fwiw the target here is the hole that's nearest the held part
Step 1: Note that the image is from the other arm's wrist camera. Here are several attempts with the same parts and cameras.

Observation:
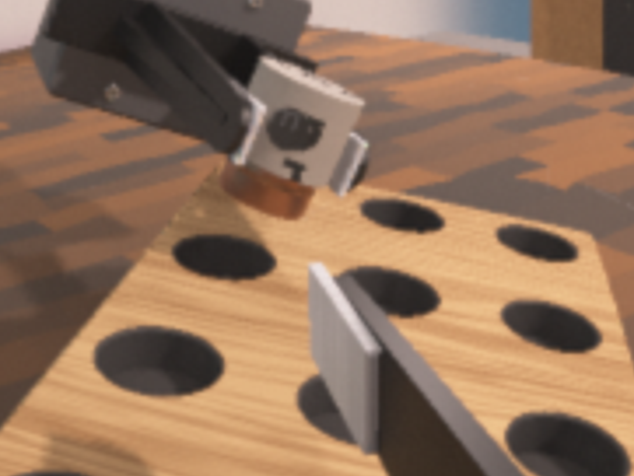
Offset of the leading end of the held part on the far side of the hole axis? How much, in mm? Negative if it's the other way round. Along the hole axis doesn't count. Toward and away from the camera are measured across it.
2.8
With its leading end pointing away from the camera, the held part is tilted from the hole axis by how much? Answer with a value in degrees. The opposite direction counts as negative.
-6
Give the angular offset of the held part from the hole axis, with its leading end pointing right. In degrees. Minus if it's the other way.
-16
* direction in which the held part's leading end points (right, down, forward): [-0.37, 0.87, 0.33]

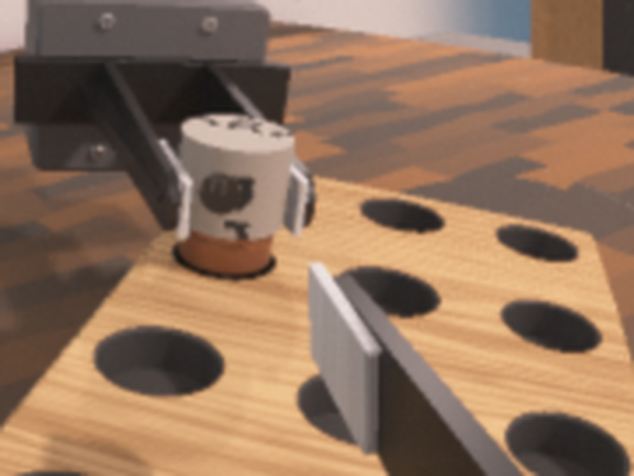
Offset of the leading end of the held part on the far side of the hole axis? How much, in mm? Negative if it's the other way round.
0.0
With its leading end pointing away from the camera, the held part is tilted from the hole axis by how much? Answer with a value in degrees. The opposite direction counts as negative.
0
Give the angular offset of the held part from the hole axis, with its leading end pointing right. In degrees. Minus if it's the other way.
0
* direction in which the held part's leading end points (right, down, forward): [-0.09, 0.90, 0.42]

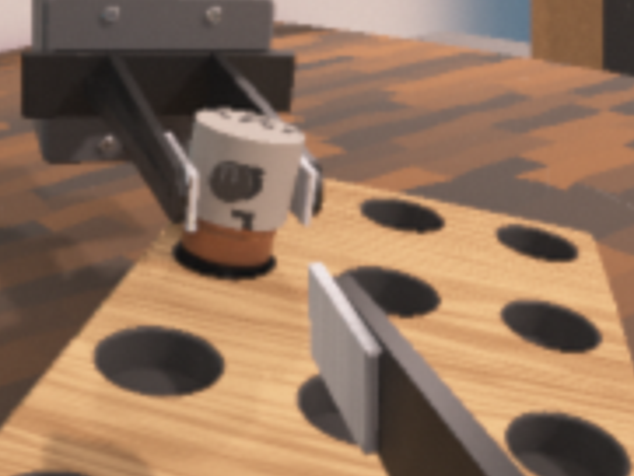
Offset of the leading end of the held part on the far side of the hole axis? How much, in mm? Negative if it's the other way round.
2.0
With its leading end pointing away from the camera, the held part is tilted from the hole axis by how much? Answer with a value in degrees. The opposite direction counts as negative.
-4
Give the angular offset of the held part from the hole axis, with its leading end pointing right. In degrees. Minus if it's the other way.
-5
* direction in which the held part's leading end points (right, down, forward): [-0.18, 0.91, 0.36]

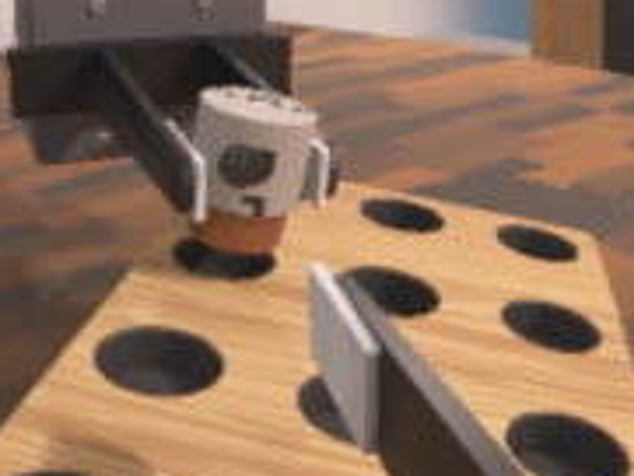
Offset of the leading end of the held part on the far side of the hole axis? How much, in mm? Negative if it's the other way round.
-7.2
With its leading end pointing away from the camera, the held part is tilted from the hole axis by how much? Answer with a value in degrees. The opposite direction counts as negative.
-1
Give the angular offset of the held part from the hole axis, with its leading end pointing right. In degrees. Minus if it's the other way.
-4
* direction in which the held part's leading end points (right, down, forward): [-0.17, 0.90, 0.40]

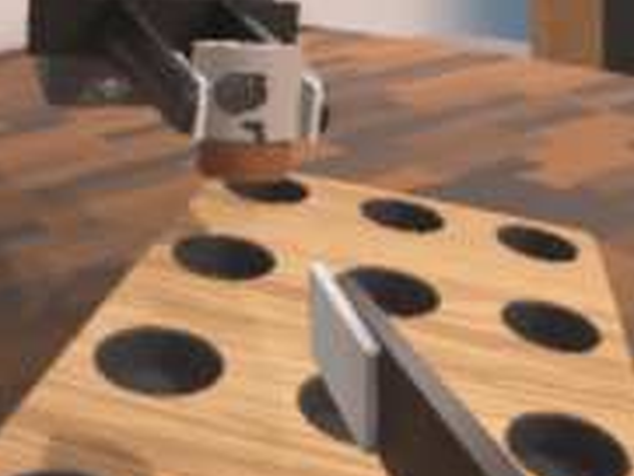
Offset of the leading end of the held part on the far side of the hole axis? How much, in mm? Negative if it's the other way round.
7.0
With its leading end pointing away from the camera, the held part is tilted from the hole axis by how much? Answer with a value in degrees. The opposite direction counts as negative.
-10
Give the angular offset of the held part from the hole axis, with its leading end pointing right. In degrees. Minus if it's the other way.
4
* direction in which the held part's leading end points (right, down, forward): [-0.03, 0.97, 0.26]

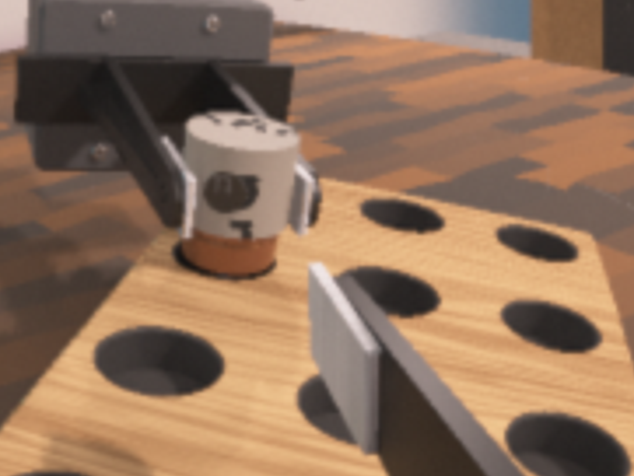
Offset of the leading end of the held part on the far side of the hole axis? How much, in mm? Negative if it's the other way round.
-1.8
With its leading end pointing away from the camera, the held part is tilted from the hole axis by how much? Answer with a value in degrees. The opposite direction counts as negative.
0
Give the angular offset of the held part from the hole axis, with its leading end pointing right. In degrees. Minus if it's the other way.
0
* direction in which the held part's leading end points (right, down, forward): [-0.09, 0.90, 0.42]

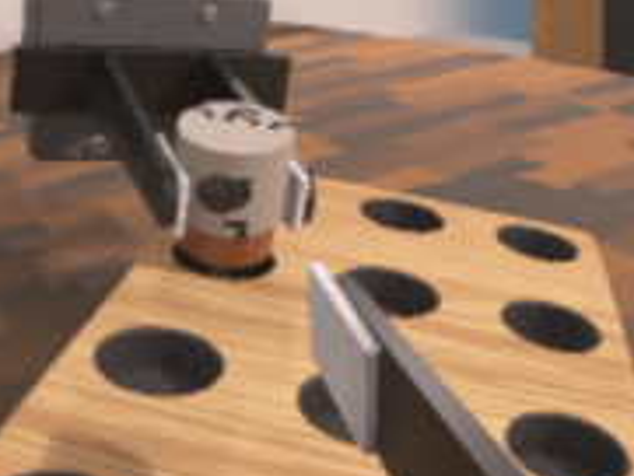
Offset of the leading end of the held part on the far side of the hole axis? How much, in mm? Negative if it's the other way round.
-0.3
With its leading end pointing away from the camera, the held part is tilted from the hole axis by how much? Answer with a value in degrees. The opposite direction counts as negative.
9
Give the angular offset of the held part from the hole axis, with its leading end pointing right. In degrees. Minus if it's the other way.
2
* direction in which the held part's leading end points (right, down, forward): [-0.05, 0.83, 0.55]

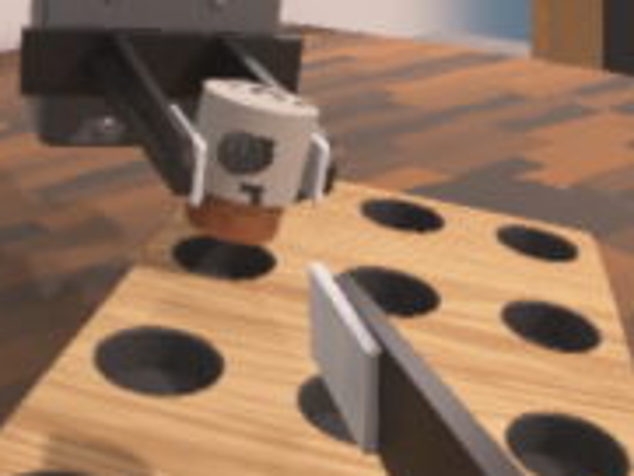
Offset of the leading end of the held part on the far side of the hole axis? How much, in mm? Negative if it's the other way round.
-5.8
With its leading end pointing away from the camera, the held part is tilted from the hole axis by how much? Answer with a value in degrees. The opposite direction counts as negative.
-4
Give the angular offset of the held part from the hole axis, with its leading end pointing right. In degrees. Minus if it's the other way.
-7
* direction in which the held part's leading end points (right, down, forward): [-0.21, 0.91, 0.36]
